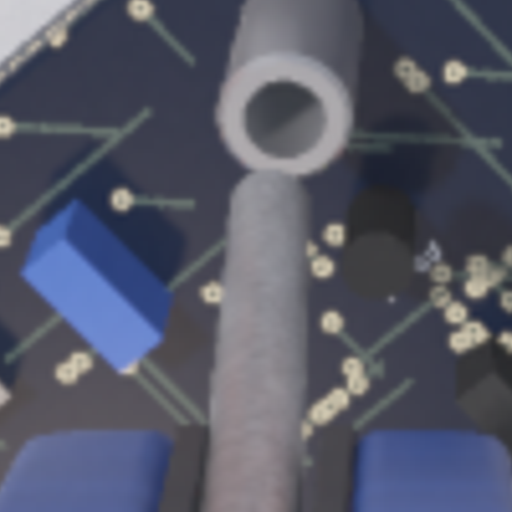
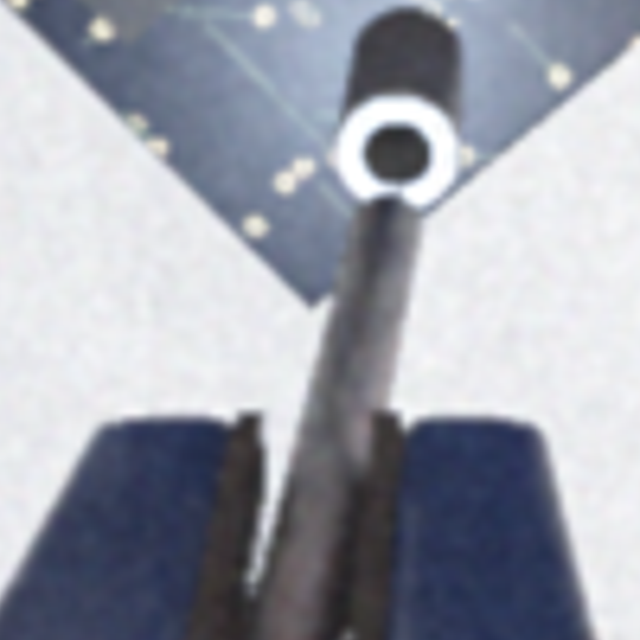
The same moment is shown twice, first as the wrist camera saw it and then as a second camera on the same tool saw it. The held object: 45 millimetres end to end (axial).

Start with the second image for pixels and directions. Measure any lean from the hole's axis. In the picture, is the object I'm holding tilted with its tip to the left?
No
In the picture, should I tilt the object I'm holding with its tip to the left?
Yes
